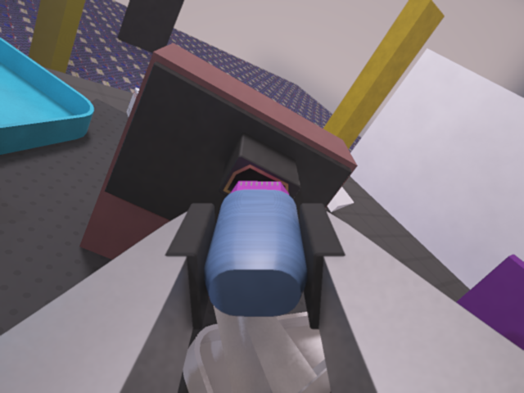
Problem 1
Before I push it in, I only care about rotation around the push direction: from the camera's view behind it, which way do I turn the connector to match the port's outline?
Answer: Clockwise
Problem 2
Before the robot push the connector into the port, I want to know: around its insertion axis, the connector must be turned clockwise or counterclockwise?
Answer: Clockwise
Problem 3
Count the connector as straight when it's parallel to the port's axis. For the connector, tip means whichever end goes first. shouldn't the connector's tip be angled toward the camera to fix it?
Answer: yes
